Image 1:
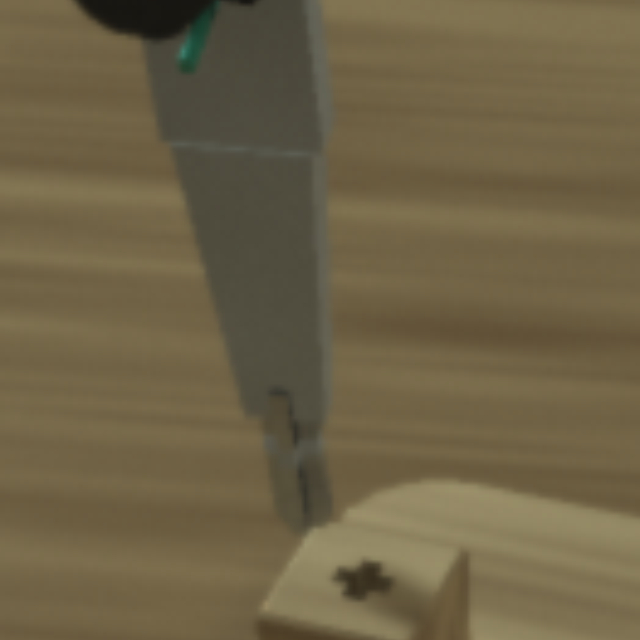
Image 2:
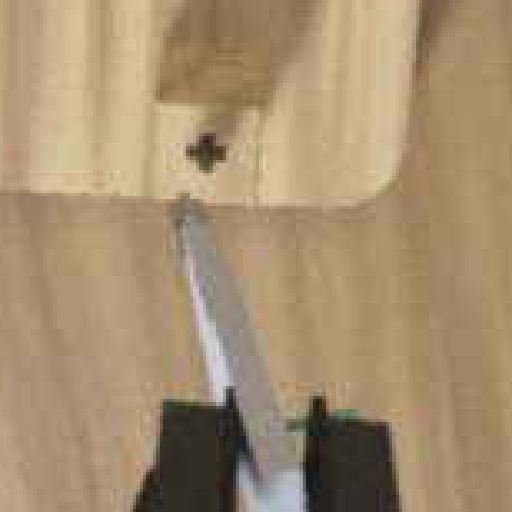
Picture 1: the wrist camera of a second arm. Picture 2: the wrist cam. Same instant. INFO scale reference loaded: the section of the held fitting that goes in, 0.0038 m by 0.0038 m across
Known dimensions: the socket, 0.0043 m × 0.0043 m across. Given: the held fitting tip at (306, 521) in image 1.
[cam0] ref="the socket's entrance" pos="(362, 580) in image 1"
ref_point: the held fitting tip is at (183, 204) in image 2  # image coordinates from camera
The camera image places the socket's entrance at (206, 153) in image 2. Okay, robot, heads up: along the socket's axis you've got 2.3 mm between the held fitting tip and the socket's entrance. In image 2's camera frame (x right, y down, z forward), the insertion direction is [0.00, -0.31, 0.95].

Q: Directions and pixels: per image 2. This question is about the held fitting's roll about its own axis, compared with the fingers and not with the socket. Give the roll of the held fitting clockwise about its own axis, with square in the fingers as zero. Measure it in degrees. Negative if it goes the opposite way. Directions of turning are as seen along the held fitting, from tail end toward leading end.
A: -12

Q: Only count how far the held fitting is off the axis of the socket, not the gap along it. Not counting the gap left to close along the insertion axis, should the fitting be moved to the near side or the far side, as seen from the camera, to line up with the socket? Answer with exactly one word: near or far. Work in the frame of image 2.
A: near

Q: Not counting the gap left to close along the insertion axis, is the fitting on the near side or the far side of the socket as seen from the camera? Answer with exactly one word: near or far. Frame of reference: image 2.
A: far

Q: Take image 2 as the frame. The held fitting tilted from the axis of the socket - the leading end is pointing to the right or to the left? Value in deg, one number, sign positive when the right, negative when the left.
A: -10

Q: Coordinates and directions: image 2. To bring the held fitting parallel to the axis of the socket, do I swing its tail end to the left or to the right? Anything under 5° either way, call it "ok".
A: left

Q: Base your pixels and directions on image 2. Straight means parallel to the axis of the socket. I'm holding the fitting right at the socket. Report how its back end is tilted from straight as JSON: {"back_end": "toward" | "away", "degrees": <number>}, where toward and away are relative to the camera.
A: {"back_end": "toward", "degrees": 2}

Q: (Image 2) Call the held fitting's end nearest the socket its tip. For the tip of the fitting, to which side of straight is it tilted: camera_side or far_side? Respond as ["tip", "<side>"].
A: ["tip", "far_side"]

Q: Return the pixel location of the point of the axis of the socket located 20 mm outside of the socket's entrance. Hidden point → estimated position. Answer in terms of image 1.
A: (347, 339)

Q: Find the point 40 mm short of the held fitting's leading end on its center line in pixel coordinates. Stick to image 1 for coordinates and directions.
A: (236, 60)

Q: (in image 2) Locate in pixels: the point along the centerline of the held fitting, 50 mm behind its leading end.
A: (262, 453)

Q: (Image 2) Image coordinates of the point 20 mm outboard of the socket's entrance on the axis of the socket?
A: (199, 236)

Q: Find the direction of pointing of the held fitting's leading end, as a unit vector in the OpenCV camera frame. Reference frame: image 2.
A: [-0.17, -0.29, 0.94]

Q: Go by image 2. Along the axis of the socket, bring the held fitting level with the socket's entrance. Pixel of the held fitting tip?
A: (184, 195)

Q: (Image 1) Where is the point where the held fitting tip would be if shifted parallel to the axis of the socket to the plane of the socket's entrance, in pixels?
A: (308, 547)
